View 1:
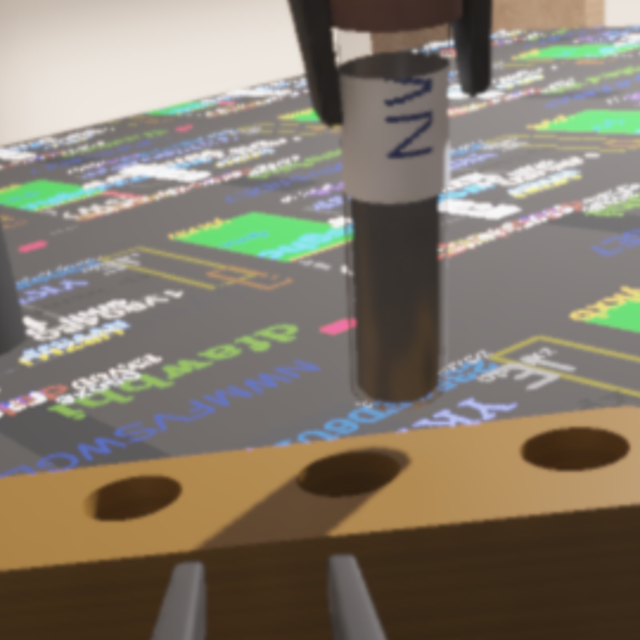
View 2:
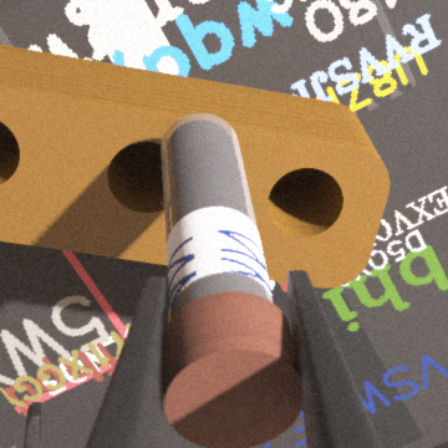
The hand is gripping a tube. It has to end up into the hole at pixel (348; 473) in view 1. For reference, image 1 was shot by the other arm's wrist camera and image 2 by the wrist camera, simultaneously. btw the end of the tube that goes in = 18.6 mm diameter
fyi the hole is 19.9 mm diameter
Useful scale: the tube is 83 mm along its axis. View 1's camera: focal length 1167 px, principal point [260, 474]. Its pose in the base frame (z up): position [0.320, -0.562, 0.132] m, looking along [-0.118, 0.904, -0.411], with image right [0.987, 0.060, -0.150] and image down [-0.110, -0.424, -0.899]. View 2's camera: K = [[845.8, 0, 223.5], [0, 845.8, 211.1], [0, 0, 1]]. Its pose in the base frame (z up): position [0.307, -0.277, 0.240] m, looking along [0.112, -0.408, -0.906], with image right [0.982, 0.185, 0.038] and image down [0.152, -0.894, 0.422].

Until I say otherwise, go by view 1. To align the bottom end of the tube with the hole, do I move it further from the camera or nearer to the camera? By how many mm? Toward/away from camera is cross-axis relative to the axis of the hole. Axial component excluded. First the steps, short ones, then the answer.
View 1: tip at [398, 389], hole at [348, 473]
View 2: tip at [199, 146], hole at [146, 177]
Let g be the gap along the axis, d the offset away from view 1's camera, and s the offset to the right in view 1
s ≈ 11.5 mm
In view 1 it looks 15.1 mm out along the axis: 0.91 g + 0.42 d - 0.01 s = 15.1
In view 2 it looks -9.1 mm out along the axis: 0.39 g - 0.92 d + 0.02 s = -9.1
Solving: g = 10.1 mm, d = 14.4 mm
Answer: nearer, 14.4 mm
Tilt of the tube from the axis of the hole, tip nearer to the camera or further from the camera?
further
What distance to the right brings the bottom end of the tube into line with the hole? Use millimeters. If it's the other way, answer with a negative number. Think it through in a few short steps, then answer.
Tip at [398, 389], hole at [348, 473]
Gap along the axis ≈ 10.1 mm
Pushed straight in, it lands at [403, 436]
Its miss has a component of 59.2 px to the right
Scale that way ≈ 5.17 px/mm
Offset = 59.2 / 5.17 = 11.5 mm
Answer: -11.5
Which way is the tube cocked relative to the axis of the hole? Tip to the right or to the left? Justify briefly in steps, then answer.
Tip at [398, 389]
50 mm back along its center line: [394, 135]
If it were straight, that would be at [369, 129]
The difference has a component of 22.4 px to the right
At about 5.74 px/mm, that's 22.4 / 5.74 = 3.9 mm
Its rear end leans asin(3.9 / 50) = 4° that way, so its tip points to the left
Answer: left
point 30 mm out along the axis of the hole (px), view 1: [328, 322]
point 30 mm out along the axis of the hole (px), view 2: [140, 229]
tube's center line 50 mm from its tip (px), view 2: [217, 273]
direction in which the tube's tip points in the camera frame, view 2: [-0.09, -0.55, 0.83]
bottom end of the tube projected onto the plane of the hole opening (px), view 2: [199, 131]
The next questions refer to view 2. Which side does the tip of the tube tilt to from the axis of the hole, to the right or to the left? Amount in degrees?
left, 4°
